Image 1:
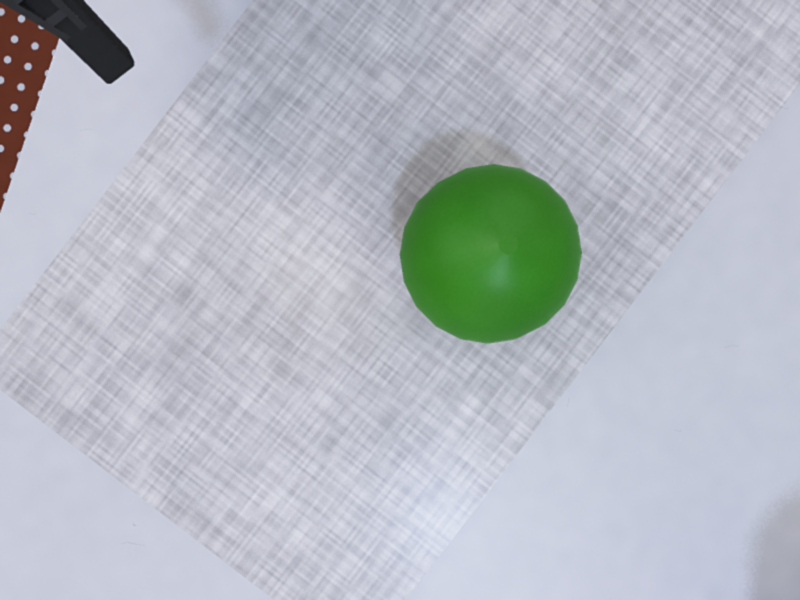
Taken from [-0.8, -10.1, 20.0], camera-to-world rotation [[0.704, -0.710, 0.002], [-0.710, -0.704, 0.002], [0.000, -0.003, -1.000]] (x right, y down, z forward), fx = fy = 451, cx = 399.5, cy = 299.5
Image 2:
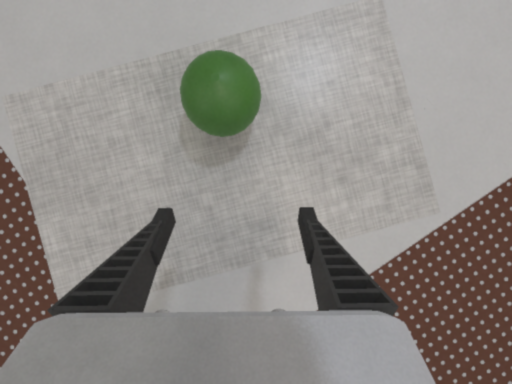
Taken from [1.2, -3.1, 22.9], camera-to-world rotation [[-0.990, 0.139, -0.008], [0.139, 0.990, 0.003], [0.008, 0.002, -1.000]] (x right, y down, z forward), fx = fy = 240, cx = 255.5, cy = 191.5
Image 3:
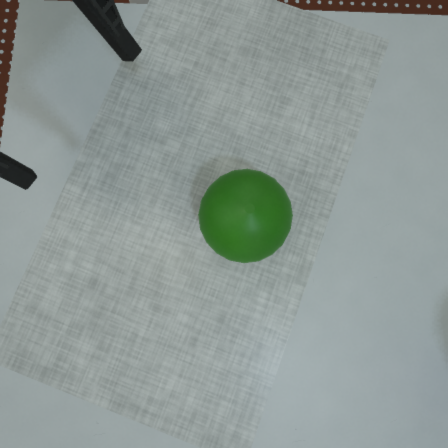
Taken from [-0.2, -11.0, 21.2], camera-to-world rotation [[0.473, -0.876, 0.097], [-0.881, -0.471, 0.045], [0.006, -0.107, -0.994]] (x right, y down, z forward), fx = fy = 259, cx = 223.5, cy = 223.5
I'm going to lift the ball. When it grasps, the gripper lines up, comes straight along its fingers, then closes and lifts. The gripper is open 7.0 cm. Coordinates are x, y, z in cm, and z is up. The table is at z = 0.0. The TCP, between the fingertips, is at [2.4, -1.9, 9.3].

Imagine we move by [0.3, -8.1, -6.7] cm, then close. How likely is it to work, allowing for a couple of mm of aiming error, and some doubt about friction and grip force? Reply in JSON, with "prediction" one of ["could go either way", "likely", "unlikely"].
{"prediction": "likely"}
